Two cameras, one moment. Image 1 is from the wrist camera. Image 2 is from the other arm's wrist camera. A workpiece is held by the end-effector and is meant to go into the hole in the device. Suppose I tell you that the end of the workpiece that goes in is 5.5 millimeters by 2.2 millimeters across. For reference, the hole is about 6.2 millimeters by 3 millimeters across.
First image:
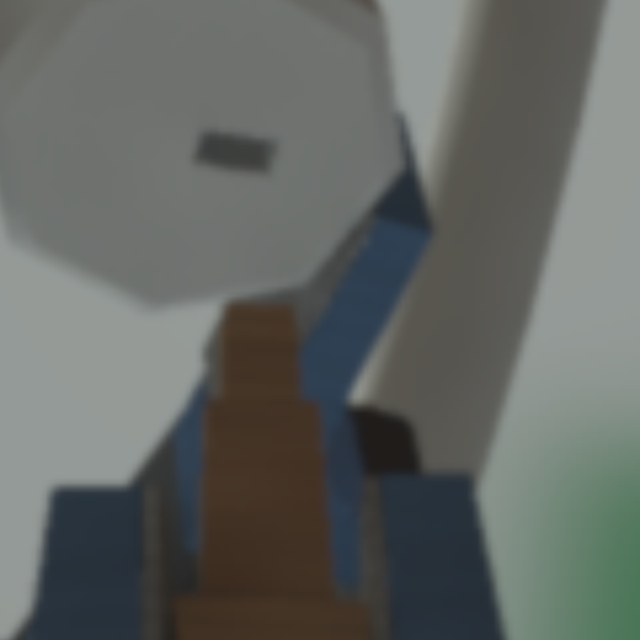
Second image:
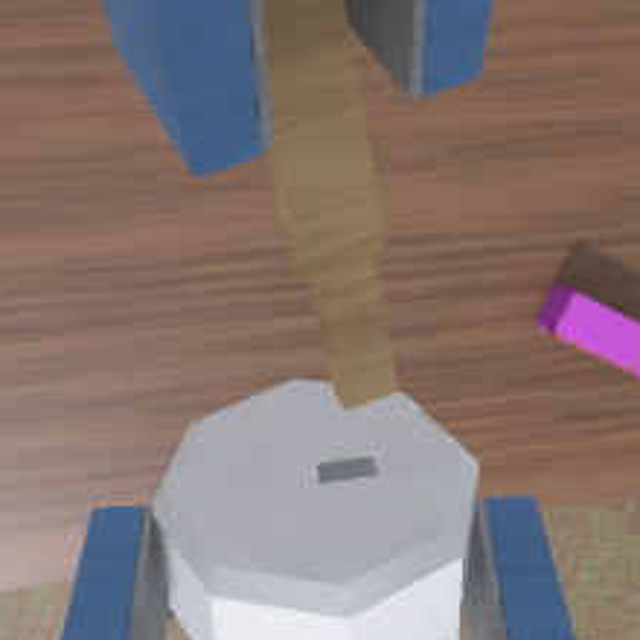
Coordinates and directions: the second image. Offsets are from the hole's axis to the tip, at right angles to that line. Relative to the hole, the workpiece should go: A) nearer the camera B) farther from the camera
B
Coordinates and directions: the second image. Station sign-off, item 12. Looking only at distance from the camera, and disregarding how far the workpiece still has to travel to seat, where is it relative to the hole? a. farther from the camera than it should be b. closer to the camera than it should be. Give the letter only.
b
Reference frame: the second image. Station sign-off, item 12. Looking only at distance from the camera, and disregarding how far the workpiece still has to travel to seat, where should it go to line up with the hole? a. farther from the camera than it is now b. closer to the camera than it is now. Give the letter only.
a
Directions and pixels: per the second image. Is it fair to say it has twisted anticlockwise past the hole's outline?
Yes
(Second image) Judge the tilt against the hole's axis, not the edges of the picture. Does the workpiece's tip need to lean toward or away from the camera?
It needs to lean away from the camera.
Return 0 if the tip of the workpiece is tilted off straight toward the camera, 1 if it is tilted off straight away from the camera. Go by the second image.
0
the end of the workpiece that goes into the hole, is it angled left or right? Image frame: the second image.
right
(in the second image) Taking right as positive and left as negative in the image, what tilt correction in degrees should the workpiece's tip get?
-9°
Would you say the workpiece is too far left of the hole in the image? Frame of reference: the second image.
No
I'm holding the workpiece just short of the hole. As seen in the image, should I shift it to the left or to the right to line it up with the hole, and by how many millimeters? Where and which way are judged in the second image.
To the left, 2 mm
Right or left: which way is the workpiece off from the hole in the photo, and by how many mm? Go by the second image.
Right, 2 mm
